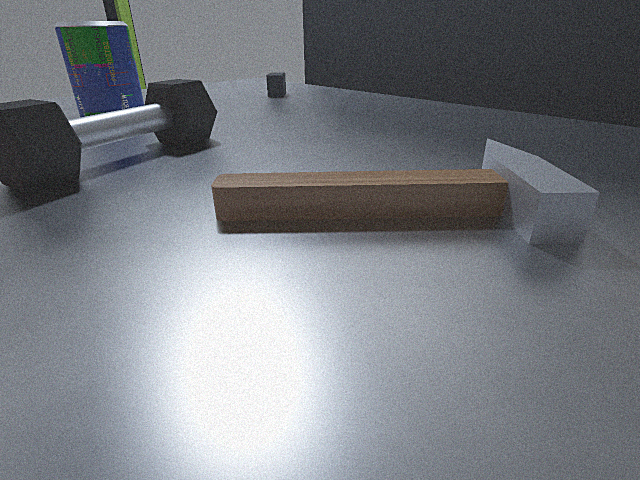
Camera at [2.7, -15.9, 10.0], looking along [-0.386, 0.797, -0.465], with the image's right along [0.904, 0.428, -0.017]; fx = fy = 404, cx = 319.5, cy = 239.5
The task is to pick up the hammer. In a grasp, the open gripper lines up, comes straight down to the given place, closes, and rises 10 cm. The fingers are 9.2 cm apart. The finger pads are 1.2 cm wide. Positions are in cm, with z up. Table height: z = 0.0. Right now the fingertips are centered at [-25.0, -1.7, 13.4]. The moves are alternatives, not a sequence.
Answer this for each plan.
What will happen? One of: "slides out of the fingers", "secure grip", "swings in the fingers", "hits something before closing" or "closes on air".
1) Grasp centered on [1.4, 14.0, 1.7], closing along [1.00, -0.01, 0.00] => swings in the fingers
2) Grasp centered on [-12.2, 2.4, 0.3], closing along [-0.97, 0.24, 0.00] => slides out of the fingers
